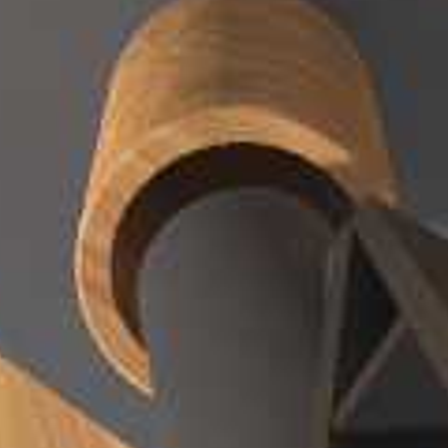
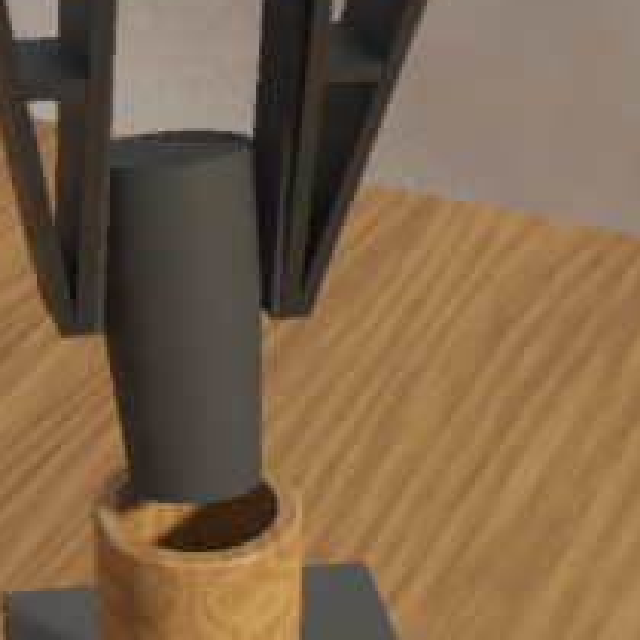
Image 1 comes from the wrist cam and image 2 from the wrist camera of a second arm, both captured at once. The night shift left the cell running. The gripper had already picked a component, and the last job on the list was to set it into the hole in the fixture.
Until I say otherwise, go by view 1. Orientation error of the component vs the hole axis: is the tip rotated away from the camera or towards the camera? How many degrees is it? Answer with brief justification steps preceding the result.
Tip at [242, 284]
10 mm back along its center line: [274, 354]
If it were straight, that would be at [242, 340]
The difference has a component of 16.3 px away from the camera
At about 15.36 px/mm, that's 16.3 / 15.36 = 1.1 mm
Its tail end leans asin(1.1 / 10) = 6° that way, so its tip points towards the camera
Answer: Towards, 6°
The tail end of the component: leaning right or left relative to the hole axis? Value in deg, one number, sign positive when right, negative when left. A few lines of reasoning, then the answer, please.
Tip at [242, 284]
10 mm back along its center line: [274, 354]
If it were straight, that would be at [242, 340]
The difference has a component of 32.0 px right
At about 16.39 px/mm, that's 32.0 / 16.39 = 2.0 mm
Its tail end leans asin(2.0 / 10) = 12° that way, so its tip points left
Answer: 12
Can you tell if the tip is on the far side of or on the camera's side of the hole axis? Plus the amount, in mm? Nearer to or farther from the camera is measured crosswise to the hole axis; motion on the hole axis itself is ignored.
0.0 mm
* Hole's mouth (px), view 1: [241, 268]
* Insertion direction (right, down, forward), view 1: [-0.03, -0.26, 0.97]
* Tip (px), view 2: [195, 479]
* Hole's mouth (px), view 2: [196, 504]
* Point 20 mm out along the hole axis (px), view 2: [194, 340]
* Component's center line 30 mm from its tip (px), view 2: [171, 205]
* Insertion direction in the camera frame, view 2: [0.04, 0.91, 0.40]
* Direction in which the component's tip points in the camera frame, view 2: [0.10, 0.98, 0.20]
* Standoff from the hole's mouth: 3.1 mm
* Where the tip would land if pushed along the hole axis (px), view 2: [196, 503]
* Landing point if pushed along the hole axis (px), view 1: [242, 269]
